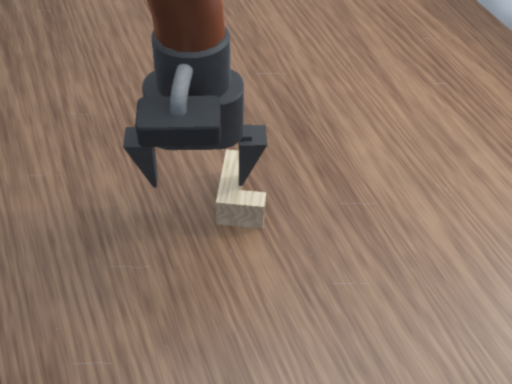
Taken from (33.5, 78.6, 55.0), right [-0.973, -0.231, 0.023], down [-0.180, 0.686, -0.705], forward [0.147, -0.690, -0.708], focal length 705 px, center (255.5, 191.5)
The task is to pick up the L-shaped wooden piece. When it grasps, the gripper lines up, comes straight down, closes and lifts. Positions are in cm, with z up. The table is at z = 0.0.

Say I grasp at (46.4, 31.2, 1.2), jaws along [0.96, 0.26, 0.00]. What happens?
It slips out as the fingers close.
